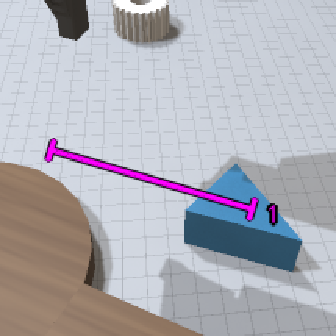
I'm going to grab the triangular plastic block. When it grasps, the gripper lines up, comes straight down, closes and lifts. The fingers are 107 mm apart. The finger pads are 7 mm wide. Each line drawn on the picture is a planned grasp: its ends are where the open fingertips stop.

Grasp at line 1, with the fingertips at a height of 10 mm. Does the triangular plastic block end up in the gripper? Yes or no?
No
